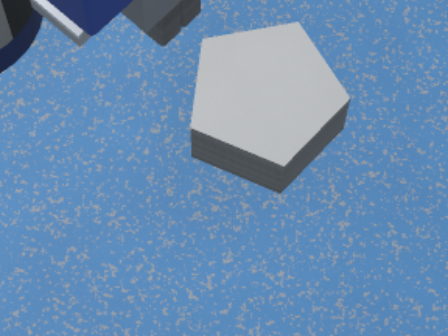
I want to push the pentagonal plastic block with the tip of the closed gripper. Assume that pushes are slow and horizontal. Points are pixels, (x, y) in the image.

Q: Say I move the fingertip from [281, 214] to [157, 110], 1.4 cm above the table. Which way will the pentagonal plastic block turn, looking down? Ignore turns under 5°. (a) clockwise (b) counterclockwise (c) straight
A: a
